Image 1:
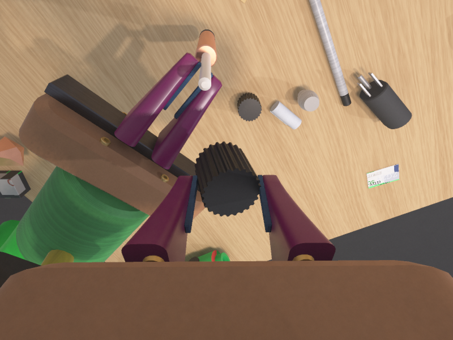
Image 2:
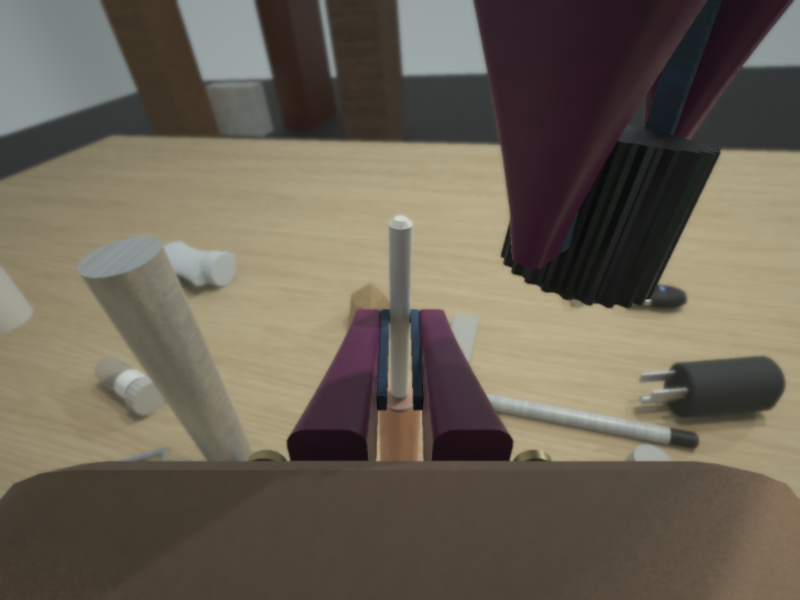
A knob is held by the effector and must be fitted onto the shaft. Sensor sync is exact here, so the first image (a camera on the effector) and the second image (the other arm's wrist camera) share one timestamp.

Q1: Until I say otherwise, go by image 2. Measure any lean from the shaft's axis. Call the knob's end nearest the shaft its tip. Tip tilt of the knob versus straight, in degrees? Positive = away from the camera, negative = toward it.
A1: -8°

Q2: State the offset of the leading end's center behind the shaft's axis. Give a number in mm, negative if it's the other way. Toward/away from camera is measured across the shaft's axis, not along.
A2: -17.0

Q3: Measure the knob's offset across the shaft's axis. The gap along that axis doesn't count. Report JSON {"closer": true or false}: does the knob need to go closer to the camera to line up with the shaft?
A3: {"closer": false}

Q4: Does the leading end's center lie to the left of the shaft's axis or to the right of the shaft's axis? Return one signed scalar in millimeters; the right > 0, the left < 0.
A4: +33.5

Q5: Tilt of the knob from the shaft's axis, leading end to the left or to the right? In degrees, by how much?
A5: 5° left

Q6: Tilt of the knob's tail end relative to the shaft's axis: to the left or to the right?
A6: Right
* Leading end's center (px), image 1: (220, 164)
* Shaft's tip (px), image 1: (204, 85)
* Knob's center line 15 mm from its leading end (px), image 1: (227, 183)
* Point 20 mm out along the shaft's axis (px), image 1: (203, 102)
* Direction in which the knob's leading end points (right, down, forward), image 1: [-0.23, -0.55, 0.80]
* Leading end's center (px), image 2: (573, 269)
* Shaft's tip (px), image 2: (400, 218)
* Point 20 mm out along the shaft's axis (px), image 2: (401, 122)
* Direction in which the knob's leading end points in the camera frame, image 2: [-0.13, 0.86, 0.50]
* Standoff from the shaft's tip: 2.3 mm
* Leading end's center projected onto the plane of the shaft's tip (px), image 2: (570, 280)
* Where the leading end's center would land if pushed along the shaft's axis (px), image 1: (220, 162)
